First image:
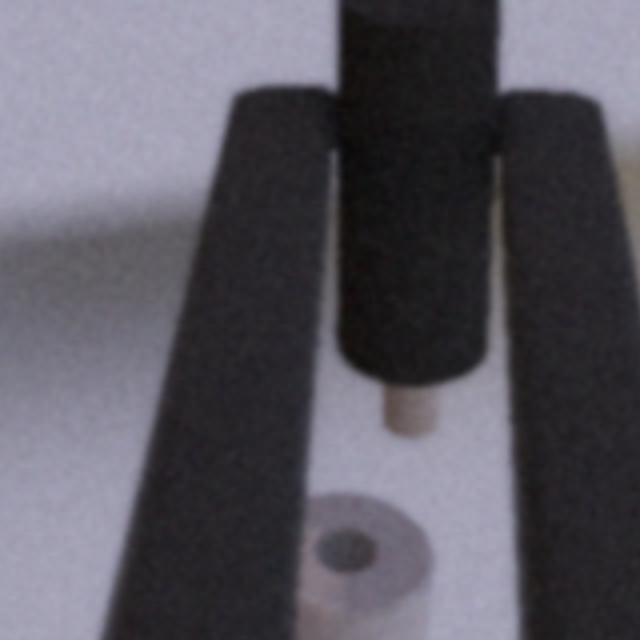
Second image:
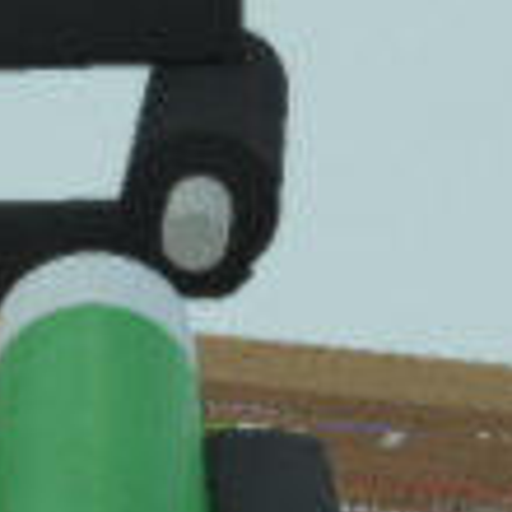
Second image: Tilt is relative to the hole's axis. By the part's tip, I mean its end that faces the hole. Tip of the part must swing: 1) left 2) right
2
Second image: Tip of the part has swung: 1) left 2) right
1
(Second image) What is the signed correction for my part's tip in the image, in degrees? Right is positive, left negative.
5°
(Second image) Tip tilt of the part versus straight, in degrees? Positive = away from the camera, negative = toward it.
-4°
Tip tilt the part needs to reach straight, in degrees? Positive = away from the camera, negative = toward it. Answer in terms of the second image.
+4°
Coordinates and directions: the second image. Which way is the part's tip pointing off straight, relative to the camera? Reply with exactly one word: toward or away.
toward
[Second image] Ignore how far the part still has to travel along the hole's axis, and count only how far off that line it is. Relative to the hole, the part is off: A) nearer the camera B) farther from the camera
A
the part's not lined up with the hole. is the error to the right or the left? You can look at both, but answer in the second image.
to the right
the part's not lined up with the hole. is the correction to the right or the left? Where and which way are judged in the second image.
to the left
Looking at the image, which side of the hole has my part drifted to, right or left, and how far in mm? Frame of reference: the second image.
Right, 6.6 mm
